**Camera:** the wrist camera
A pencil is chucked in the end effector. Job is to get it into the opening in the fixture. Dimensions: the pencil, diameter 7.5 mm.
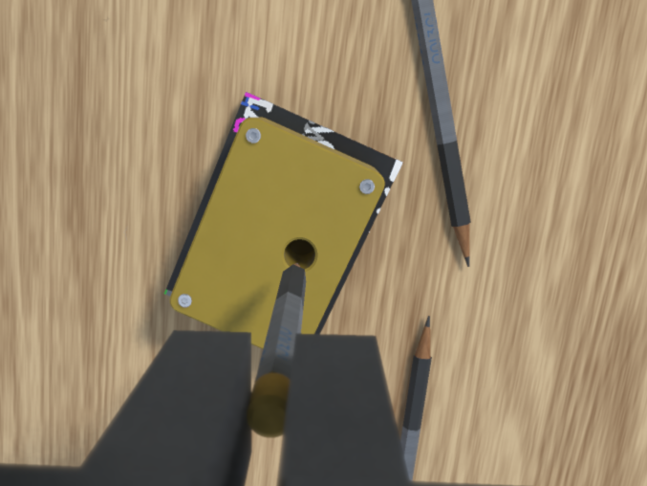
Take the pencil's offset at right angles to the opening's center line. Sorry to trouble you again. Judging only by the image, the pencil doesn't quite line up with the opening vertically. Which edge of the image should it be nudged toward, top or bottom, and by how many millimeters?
Bottom, 0.8 mm
